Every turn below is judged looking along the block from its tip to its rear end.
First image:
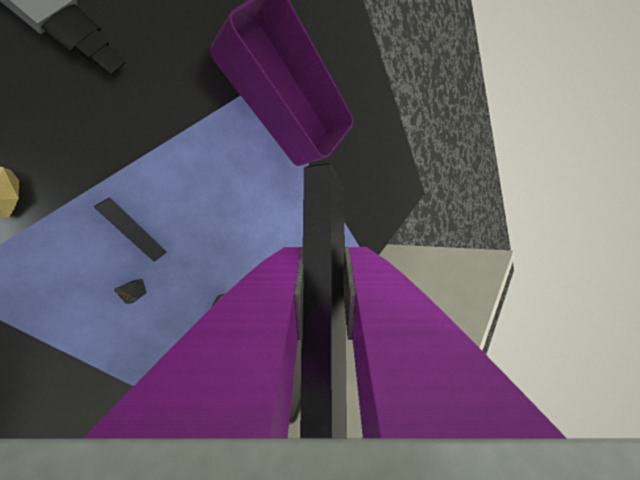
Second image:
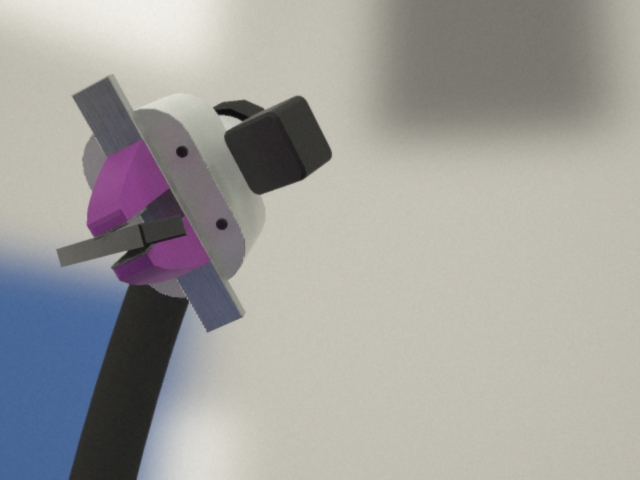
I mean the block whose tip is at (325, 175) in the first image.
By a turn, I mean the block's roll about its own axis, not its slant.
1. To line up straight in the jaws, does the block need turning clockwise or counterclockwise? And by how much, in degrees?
counterclockwise, 16°
